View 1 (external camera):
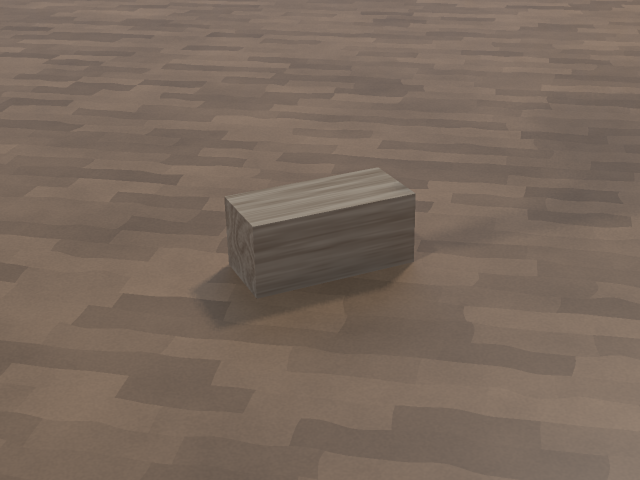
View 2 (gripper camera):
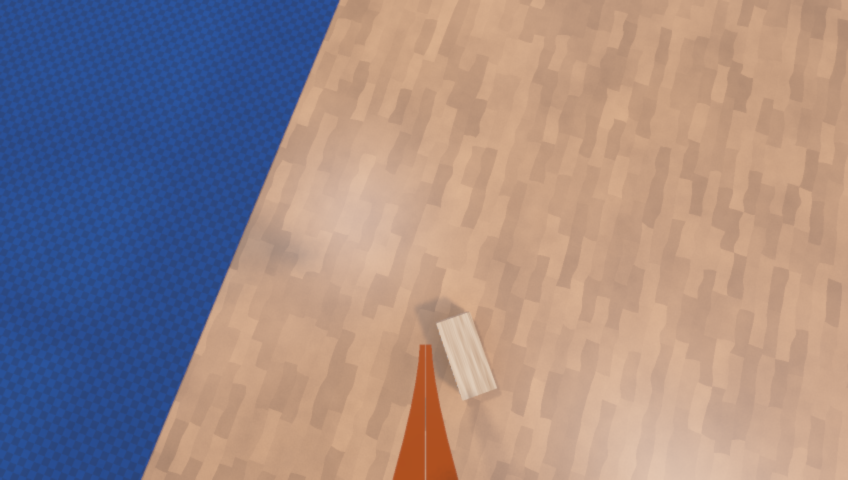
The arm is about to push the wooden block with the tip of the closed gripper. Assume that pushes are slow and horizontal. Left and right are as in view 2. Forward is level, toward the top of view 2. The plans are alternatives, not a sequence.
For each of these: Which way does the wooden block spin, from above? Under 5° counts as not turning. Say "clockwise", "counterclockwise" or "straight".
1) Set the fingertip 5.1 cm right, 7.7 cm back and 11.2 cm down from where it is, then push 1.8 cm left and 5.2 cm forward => straight
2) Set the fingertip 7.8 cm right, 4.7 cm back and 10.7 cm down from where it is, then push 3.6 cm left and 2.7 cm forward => clockwise
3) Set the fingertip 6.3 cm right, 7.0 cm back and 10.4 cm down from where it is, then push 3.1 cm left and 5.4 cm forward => straight
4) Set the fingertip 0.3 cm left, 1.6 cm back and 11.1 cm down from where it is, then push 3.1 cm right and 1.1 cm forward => clockwise
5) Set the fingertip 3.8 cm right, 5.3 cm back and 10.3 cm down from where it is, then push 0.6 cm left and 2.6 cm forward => straight
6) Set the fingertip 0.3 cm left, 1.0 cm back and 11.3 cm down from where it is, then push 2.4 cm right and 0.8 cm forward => clockwise
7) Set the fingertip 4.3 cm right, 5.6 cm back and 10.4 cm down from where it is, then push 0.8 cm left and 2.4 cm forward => straight
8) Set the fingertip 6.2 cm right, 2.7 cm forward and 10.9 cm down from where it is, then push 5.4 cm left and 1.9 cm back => counterclockwise
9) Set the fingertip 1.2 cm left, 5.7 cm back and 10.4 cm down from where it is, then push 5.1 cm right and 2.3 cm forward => counterclockwise
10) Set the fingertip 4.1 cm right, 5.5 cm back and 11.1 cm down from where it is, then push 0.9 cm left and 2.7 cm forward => straight
